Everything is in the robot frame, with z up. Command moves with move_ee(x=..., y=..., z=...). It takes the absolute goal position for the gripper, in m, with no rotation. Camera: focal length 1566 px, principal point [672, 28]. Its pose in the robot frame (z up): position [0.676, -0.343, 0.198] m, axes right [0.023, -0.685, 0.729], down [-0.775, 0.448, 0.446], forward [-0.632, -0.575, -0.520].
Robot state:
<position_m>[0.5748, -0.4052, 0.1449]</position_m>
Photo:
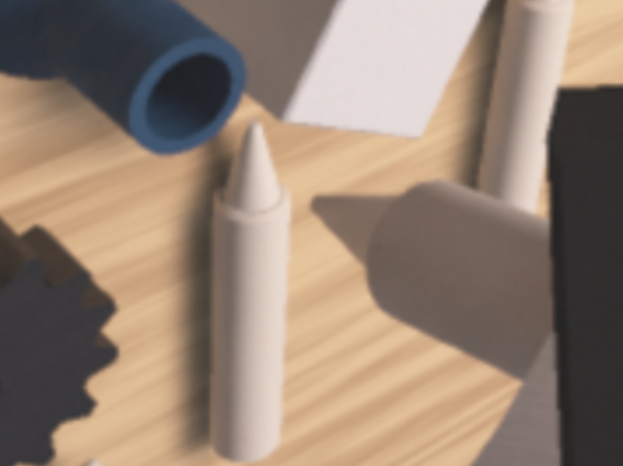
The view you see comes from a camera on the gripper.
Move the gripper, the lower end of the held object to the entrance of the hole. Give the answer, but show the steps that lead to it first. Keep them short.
Now at [0.5748, -0.4052, 0.1449]
Move by [0.0000, 0.0000, -0.0230]
x: 0.5748 + 0.0000 = 0.5748
y: -0.4052 + 0.0000 = -0.4052
z: 0.1449 - 0.0230 = 0.1219
=> move_ee(x=0.5748, y=-0.4052, z=0.1219)
